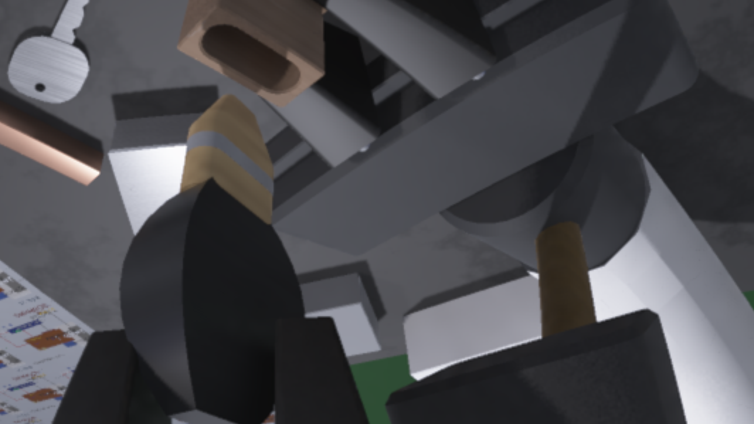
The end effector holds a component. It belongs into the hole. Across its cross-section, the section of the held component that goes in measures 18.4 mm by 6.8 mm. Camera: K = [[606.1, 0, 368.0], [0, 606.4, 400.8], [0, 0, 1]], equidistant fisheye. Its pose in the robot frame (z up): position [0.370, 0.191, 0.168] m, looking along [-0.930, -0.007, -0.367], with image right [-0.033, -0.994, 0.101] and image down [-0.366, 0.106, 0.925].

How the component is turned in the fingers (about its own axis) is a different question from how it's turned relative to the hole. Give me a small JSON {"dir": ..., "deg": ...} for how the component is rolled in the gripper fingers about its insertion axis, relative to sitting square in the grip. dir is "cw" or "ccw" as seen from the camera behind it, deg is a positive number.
{"dir": "ccw", "deg": 29.4}
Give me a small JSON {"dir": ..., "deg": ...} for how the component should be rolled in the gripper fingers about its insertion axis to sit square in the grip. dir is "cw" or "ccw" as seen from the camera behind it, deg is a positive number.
{"dir": "cw", "deg": 29.4}
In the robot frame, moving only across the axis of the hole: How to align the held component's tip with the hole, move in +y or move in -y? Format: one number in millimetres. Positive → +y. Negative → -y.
-3.5
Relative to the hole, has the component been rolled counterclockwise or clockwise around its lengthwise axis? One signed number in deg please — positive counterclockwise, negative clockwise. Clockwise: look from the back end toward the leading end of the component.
-15.8
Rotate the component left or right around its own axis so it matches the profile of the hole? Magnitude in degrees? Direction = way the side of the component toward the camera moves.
15.8° left
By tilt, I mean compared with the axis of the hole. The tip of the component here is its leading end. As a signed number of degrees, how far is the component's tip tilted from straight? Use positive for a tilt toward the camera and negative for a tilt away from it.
+1.9°
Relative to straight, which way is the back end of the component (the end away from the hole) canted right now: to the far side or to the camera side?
Far side
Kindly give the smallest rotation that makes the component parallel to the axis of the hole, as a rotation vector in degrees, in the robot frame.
[2, 2, 0]
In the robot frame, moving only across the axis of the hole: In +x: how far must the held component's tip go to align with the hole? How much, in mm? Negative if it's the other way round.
7.4
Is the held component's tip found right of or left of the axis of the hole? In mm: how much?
1.5 mm left
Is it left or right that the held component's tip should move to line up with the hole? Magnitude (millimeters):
1.5 mm right
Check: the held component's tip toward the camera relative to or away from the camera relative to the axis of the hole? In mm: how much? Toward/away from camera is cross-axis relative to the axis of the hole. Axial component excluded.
8.0 mm away
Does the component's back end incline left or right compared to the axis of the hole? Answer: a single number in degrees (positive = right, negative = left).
-1.2
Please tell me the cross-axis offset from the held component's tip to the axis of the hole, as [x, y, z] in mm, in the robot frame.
[7.4, -3.5, 0.4]
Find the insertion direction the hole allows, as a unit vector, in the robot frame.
[0.04, -0.04, -1.00]
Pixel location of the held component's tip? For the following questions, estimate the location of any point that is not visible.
(238, 108)
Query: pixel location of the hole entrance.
(251, 60)
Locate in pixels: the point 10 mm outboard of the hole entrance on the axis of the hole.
(248, 99)
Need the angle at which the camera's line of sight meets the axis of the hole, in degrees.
38.5
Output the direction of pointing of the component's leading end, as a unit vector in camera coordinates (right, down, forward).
[-0.04, -0.95, 0.30]
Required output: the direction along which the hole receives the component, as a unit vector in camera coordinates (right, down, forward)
[-0.06, -0.94, 0.33]
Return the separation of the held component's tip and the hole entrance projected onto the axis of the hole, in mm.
3.9
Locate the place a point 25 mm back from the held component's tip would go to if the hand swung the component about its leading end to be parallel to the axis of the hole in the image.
(228, 223)
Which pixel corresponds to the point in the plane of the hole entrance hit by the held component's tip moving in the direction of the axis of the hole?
(239, 94)
